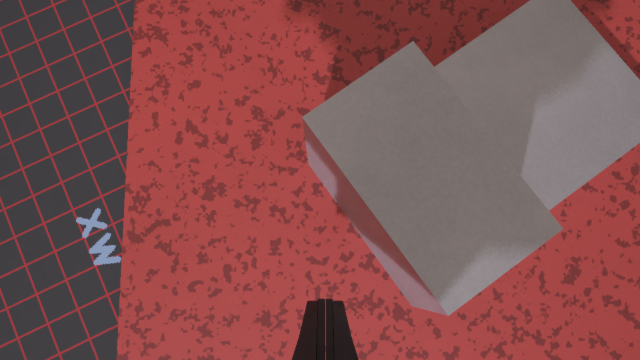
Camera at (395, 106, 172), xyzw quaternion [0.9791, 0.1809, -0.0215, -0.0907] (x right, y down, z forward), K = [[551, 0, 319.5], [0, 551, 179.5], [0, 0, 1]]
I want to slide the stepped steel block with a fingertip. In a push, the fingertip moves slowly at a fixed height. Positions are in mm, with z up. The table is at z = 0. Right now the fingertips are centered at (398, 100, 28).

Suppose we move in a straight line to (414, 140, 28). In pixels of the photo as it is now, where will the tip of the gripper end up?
(435, 189)

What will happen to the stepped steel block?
It slides along with almost no turn.

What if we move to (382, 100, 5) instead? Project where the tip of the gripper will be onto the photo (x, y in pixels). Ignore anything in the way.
(274, 287)
